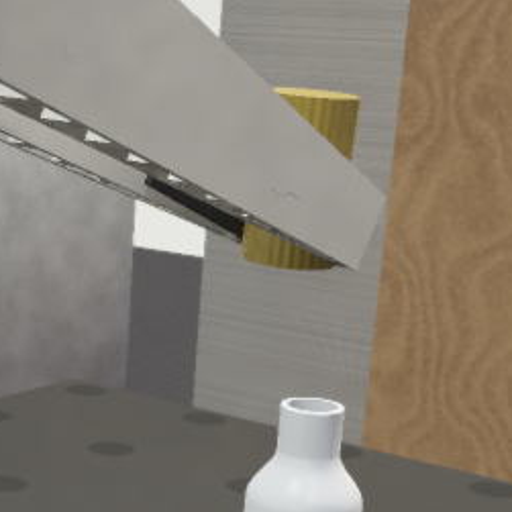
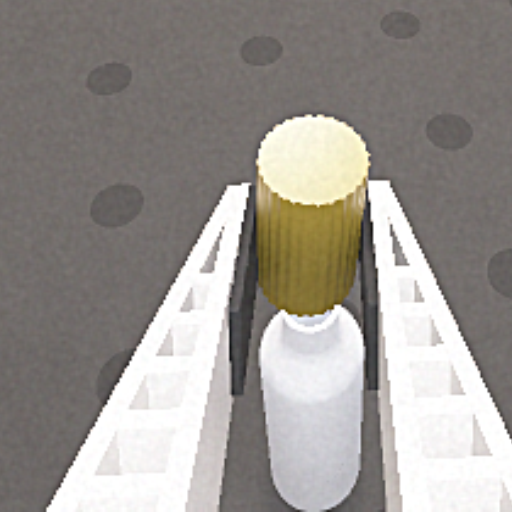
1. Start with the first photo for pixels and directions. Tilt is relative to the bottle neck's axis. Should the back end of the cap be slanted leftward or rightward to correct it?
It should be slanted leftward.
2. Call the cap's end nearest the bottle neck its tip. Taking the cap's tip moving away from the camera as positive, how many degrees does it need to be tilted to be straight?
-2°
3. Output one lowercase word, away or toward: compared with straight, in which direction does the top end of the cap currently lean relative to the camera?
toward
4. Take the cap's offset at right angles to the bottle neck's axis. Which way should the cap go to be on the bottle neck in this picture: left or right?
right
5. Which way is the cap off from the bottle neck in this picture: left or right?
left
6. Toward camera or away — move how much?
7.6 mm away from the camera.
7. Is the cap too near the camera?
Yes
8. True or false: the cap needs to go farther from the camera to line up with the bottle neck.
True
